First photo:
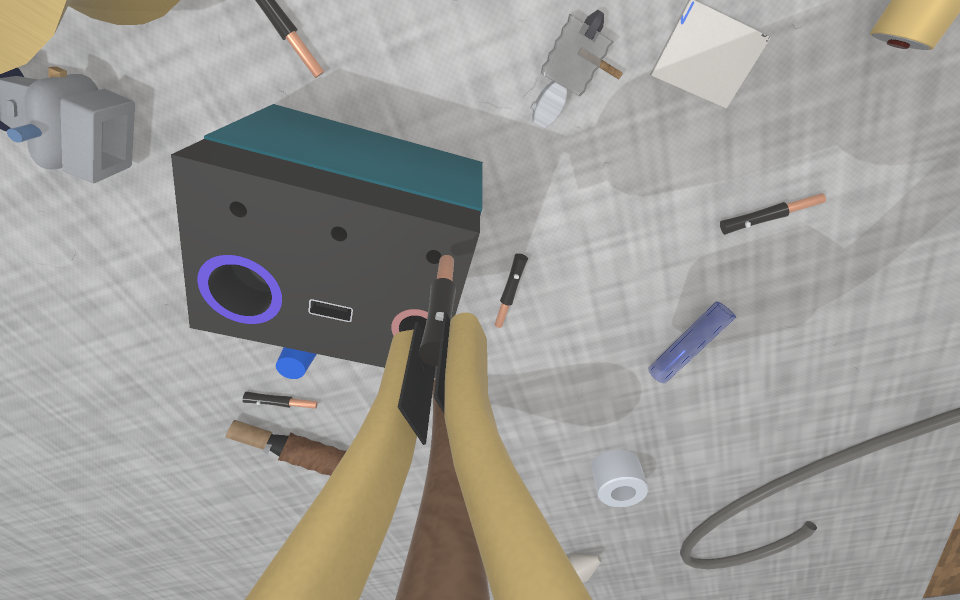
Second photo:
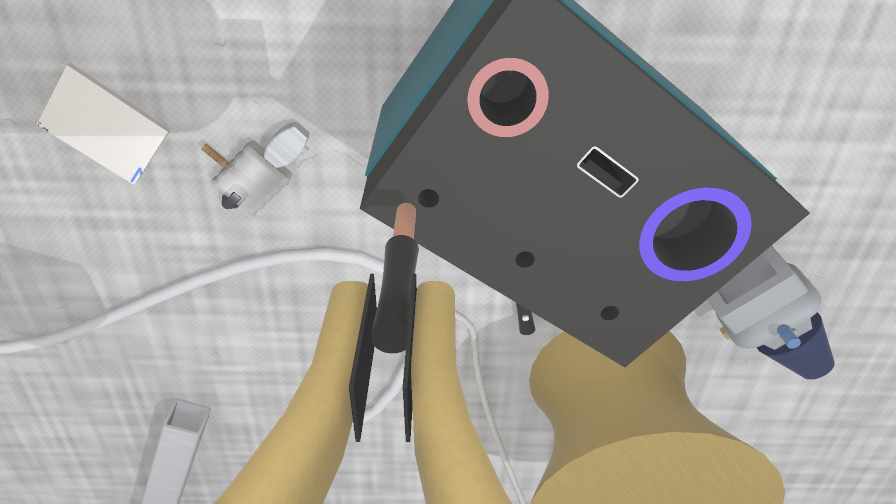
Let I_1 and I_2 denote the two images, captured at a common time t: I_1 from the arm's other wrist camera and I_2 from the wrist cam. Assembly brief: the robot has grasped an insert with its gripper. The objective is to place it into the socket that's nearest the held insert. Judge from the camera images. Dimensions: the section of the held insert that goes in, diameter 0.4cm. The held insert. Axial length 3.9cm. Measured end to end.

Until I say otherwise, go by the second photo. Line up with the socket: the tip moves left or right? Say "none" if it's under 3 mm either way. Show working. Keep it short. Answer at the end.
Tip at [406, 211], socket at [428, 198]
Gap along the axis ≈ 5.2 mm
Pushed straight in, it lands at [407, 199]
Its miss has a component of 20.8 px left
Scale that way ≈ 4.74 px/mm
Offset = 20.8 / 4.74 = 4.4 mm
Final answer: right
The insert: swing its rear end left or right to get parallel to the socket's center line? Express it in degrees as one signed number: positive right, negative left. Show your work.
Tip at [406, 211]
30 mm back along its center line: [395, 301]
If it were straight, that would be at [397, 301]
The difference has a component of 1.6 px left
At about 6.2 px/mm, that's 1.6 / 6.2 = 0.3 mm
Its rear end leans asin(0.3 / 30) = 1° that way, so its tip points right
Final answer: +1
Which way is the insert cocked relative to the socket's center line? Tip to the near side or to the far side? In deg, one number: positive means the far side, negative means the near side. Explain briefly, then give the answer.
Tip at [406, 211]
30 mm back along its center line: [395, 301]
If it were straight, that would be at [397, 301]
The difference has a component of 0.5 px to the far side
At about 4.9 px/mm, that's 0.5 / 4.9 = 0.1 mm
Its rear end leans asin(0.1 / 30) = 0° that way
Final answer: 0
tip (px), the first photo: [446, 260]
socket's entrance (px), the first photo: [433, 257]
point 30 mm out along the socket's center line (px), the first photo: [421, 319]
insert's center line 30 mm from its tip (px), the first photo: [438, 327]
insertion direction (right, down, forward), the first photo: [0.01, -0.55, 0.84]
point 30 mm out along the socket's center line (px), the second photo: [425, 281]
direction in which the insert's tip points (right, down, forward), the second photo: [0.00, -0.55, 0.84]
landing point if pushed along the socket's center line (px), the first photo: [448, 252]
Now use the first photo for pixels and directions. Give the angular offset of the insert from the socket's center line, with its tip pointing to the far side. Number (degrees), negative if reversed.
0
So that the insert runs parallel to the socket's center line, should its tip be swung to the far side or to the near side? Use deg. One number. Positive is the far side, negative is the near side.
0
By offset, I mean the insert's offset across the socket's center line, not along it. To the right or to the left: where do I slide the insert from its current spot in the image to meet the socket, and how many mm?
To the left, 3.7 mm
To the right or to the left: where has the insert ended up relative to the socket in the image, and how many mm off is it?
To the right, 3.7 mm
